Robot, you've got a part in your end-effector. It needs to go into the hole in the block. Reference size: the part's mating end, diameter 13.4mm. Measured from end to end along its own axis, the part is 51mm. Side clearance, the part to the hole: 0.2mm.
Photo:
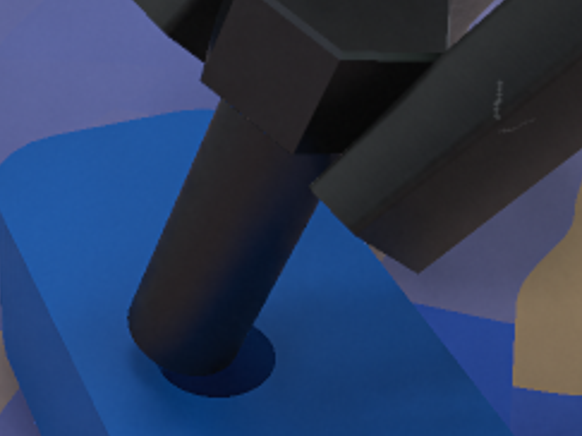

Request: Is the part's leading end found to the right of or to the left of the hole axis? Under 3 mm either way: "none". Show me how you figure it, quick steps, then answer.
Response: Bottom at (181, 333), hole at (215, 355)
Gap along the axis ≈ 2.2 mm
Pushed straight in, it lands at (181, 348)
Its miss has a component of 34.7 px to the left
Scale that way ≈ 8.72 px/mm
Offset = 34.7 / 8.72 = 4.0 mm
Answer: left

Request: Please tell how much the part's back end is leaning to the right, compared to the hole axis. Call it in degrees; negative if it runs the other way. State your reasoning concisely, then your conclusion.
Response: Bottom at (181, 333)
30 mm back along its center line: (272, 147)
If it were straight, that would be at (189, 112)
The difference has a component of 84.4 px to the right
At about 9.99 px/mm, that's 84.4 / 9.99 = 8.4 mm
Its back end leans asin(8.4 / 30) = 16° that way, so its bottom points to the left
Answer: 16

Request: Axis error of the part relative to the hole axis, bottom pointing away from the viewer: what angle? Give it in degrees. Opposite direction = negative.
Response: 7

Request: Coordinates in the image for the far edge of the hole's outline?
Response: (216, 315)

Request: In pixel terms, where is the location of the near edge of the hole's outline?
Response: (214, 397)

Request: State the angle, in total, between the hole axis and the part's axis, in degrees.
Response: 18 degrees
